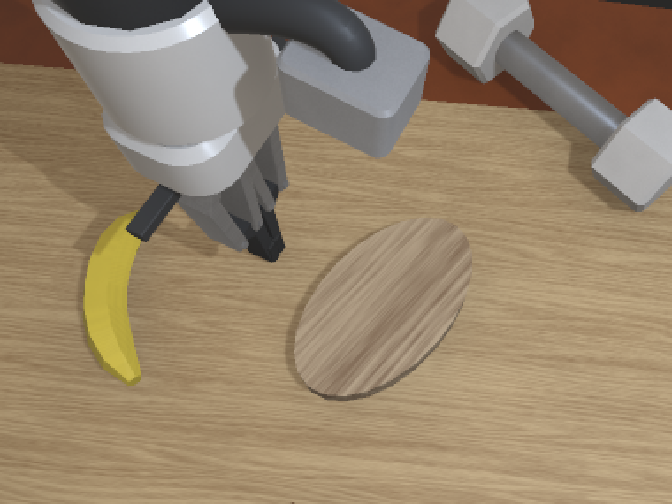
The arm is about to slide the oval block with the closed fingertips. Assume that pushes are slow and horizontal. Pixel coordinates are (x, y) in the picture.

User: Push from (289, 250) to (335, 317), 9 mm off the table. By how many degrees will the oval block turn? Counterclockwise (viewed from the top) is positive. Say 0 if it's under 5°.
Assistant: 21
